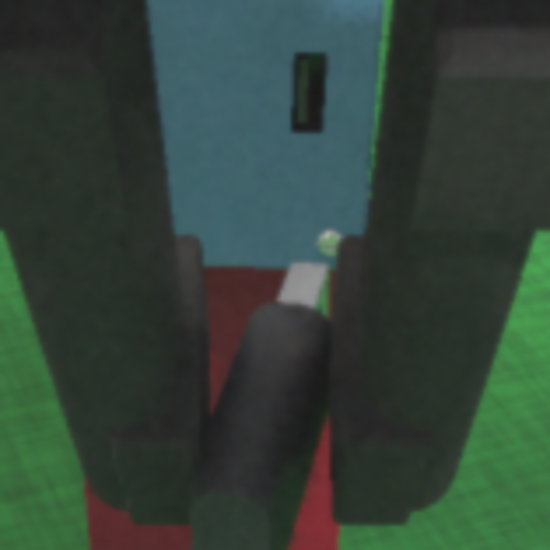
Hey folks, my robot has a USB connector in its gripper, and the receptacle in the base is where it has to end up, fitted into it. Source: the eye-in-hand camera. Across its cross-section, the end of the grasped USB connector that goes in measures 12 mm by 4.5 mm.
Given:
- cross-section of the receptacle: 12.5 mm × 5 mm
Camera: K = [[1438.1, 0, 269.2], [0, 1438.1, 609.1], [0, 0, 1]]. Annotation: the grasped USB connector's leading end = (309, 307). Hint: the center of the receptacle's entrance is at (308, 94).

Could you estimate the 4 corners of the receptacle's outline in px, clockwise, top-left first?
(293, 52), (327, 53), (323, 134), (290, 133)
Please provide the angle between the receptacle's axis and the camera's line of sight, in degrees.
25.0
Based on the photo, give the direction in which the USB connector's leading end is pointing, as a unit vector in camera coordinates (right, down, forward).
[0.19, -0.66, 0.73]
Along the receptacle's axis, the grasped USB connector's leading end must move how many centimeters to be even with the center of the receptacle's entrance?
5.6 cm
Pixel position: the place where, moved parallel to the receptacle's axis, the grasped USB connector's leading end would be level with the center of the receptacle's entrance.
(301, 97)
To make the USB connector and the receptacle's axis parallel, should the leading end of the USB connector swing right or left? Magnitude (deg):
10.9° left
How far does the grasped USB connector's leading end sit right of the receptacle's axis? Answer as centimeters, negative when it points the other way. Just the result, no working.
-0.1
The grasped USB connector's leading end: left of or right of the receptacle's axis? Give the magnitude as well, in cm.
0.1 cm left
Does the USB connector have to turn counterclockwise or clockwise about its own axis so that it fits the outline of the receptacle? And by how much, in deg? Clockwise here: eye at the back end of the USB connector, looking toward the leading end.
1.5° clockwise
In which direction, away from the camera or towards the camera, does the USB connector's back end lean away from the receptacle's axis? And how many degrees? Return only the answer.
3.1° towards
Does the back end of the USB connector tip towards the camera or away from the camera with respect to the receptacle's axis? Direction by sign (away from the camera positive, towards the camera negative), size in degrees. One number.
-3.1
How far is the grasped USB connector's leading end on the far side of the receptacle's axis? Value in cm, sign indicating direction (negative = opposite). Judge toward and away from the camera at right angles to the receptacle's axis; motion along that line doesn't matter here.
0.0
